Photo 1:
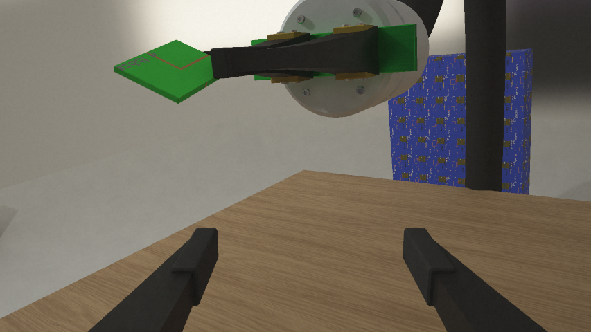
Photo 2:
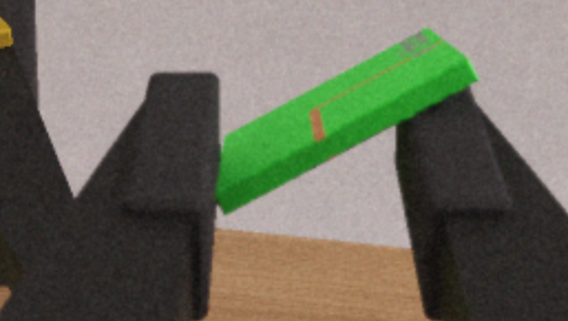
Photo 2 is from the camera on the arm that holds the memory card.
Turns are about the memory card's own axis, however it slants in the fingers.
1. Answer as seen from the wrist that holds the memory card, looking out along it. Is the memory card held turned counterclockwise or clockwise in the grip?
counterclockwise
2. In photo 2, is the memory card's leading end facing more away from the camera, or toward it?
away
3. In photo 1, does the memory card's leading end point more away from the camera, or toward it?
toward
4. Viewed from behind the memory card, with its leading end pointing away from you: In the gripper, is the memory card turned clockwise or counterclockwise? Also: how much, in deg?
counterclockwise, 28 deg
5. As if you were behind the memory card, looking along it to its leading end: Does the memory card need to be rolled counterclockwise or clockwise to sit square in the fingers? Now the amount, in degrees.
clockwise, 28 deg
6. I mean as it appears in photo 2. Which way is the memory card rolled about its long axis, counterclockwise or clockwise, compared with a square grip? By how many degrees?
counterclockwise, 28 deg
